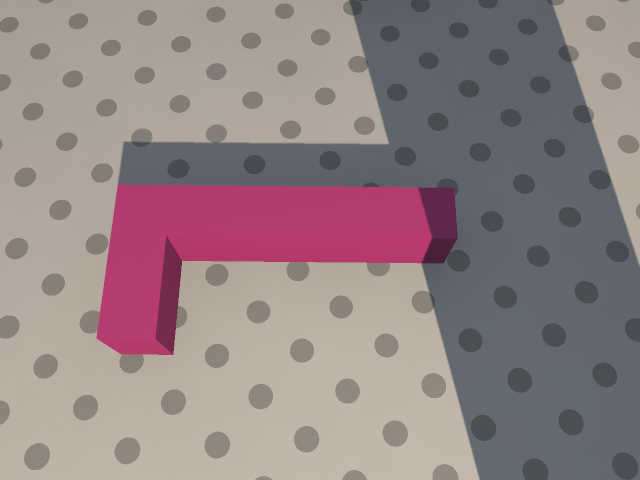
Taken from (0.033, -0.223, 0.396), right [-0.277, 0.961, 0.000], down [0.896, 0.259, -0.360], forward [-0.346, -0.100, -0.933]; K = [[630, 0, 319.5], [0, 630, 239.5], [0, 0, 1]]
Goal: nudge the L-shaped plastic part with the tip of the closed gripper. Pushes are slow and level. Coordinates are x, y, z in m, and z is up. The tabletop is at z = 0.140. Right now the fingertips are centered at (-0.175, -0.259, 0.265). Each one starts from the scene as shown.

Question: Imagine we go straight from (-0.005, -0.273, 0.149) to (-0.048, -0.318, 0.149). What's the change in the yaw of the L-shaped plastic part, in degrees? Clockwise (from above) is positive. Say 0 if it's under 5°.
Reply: 26

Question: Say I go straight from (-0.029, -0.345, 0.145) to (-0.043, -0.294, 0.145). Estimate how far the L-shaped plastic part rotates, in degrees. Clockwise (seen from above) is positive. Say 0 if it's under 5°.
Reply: 0
